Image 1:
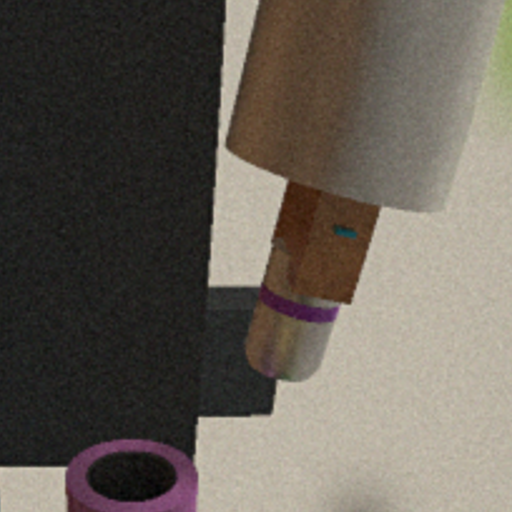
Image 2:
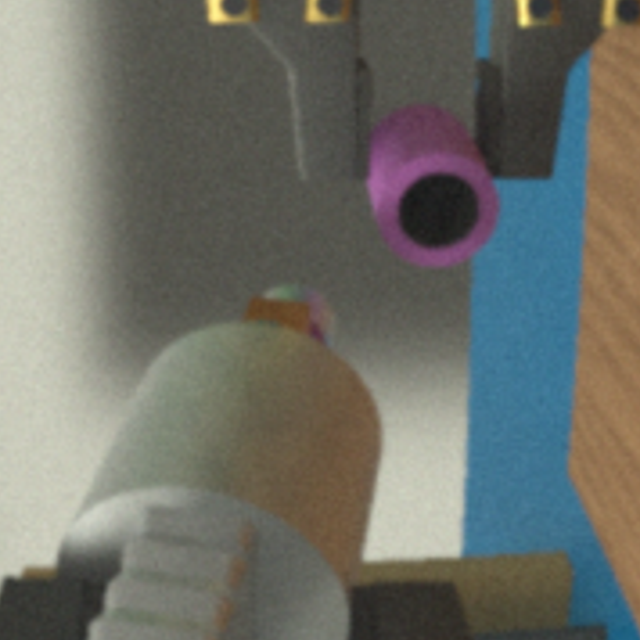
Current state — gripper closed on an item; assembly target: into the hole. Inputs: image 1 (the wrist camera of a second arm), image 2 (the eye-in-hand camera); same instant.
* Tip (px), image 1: (279, 365)
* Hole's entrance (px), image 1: (131, 475)
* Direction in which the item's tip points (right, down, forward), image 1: [-0.20, 0.89, 0.40]
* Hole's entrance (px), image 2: (438, 211)
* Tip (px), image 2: (297, 314)
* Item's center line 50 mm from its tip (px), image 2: (227, 521)
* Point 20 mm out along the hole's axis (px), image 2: (459, 267)
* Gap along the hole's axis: 12 mm
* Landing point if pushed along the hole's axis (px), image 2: (294, 278)
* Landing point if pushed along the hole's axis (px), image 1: (273, 431)
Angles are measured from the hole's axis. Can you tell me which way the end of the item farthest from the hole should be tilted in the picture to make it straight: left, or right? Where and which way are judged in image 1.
Left
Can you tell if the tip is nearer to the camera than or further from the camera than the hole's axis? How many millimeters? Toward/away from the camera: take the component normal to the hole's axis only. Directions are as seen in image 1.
Further, 14 mm
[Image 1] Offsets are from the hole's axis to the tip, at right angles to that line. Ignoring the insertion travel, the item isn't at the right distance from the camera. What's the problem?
It's too far from the camera.
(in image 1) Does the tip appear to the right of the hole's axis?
Yes
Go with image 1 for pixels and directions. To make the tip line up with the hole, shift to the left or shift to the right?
Left
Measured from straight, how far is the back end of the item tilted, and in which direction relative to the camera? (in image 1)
3°, away from the camera
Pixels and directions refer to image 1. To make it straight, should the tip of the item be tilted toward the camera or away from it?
The tip should be tilted 3° away from the camera.
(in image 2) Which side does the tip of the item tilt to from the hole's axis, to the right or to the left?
Right
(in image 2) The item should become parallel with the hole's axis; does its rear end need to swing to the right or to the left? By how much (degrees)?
Right, 12 deg
